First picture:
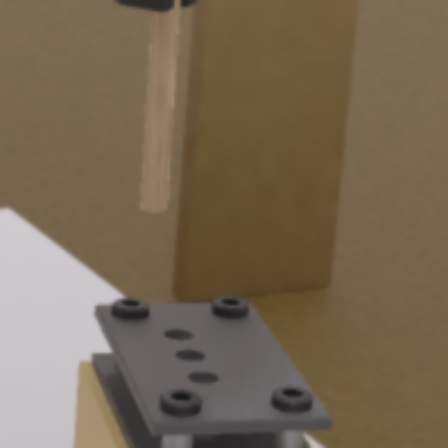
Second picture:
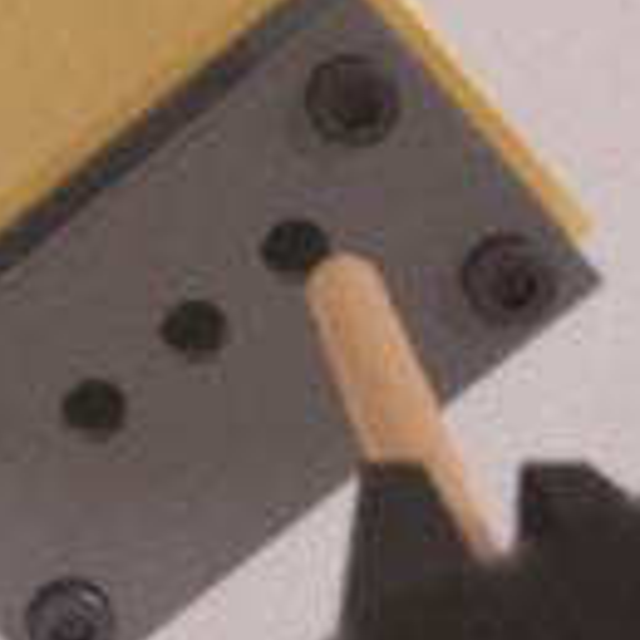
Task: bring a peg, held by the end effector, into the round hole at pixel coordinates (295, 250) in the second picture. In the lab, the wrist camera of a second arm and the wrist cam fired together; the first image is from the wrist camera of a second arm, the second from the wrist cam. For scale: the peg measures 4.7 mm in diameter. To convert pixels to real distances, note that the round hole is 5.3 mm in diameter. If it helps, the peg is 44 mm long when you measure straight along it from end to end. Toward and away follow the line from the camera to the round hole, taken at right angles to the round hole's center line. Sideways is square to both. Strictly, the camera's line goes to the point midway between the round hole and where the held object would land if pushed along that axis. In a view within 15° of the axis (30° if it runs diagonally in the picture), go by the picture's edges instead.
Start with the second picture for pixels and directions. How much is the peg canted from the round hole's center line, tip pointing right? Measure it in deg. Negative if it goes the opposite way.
1

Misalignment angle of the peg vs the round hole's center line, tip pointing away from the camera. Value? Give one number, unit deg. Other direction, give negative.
1

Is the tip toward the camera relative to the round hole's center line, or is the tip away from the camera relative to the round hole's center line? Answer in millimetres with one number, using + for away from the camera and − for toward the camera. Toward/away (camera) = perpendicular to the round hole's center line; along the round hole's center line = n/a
-6.1

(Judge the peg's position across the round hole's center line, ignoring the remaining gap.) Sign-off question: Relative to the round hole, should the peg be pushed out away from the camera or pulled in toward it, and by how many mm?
Out away from the camera, 6.1 mm
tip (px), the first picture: [154, 208]
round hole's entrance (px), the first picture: [178, 334]
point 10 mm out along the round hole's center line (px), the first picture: [182, 281]
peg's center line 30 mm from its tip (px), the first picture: [163, 41]
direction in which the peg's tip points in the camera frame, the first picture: [-0.09, 0.95, 0.30]
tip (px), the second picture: [344, 290]
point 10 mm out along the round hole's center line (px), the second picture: [318, 304]
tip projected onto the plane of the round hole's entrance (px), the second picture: [288, 170]
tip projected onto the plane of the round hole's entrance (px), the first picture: [145, 327]
